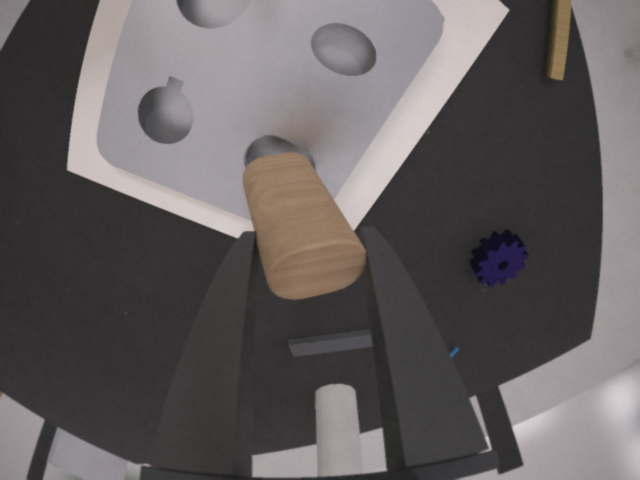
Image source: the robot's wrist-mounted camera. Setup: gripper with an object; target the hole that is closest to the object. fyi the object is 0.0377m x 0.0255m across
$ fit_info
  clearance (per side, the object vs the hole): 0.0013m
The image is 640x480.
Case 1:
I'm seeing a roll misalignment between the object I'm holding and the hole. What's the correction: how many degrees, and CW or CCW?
28.9° CW
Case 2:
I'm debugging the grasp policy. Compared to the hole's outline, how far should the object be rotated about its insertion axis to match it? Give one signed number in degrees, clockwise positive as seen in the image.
28.9°
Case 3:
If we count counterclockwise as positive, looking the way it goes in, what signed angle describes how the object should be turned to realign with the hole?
-28.9°
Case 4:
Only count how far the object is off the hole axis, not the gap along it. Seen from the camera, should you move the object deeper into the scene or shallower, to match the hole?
Shallower
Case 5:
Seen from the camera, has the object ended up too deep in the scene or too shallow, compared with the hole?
Too deep
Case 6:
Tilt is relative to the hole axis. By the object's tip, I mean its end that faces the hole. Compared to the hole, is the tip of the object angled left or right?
Left.
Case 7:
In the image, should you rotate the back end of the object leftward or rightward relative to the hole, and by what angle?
Leftward, 15.3°
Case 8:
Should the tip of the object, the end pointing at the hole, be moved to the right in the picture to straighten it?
Yes
